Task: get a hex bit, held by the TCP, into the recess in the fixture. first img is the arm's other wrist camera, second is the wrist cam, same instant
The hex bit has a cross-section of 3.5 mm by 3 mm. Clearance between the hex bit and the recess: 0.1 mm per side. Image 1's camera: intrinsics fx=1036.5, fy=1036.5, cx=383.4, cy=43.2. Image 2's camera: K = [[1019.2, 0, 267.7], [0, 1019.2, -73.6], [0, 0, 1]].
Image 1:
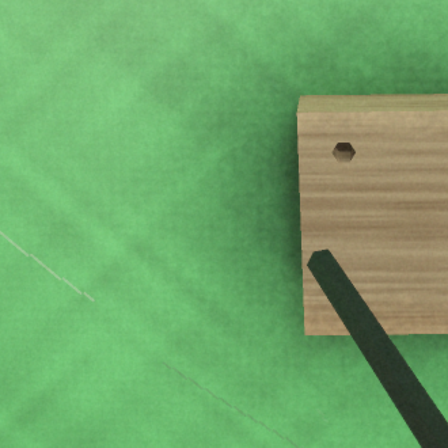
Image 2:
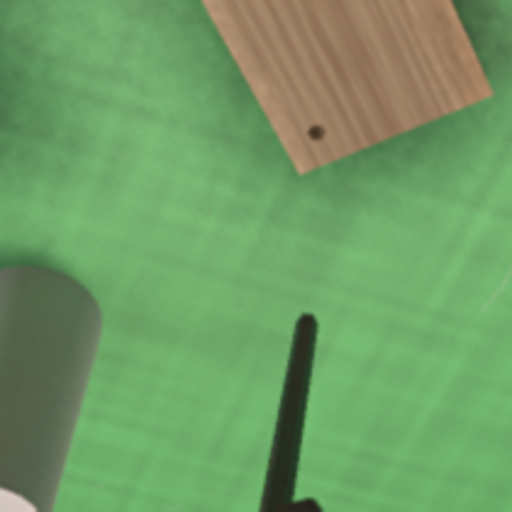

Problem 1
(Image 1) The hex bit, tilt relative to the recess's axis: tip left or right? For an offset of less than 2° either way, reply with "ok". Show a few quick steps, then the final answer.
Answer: Tip at (320, 261)
30 mm back along its center line: (426, 421)
If it were straight, that would be at (303, 433)
The difference has a component of 122.3 px right
At about 11.37 px/mm, that's 122.3 / 11.37 = 10.8 mm
Its back end leans asin(10.8 / 30) = 21° that way, so its tip points left
Final answer: left
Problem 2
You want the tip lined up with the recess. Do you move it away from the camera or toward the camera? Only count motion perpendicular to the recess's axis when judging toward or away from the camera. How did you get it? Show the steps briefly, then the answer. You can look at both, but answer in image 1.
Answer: Image 1: tip at (320, 261), recess at (343, 152)
Image 2: tip at (307, 322), recess at (316, 132)
Let g be the gap along the axis, d the offset away from image 1's camera, and s the offset to the right in image 1
s ≈ -1.9 mm
In image 1 it looks 12.5 mm out along the axis: 0.4 g + 0.92 d + 0.01 s = 12.5
In image 2 it looks 27.4 mm out along the axis: 0.56 g - 0.18 d - 0.81 s = 27.4
Solving: g = 44.4 mm, d = -5.7 mm
Final answer: away
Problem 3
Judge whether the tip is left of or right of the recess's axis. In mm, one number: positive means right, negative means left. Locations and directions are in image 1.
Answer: -1.9
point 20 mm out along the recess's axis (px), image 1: (339, 210)
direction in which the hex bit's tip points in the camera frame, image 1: [-0.37, -0.29, 0.88]
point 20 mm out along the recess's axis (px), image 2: (325, 199)
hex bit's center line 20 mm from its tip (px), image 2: (295, 389)
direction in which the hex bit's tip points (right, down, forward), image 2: [0.11, -0.05, 0.99]
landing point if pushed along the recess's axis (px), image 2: (292, 149)
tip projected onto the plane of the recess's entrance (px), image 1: (334, 118)
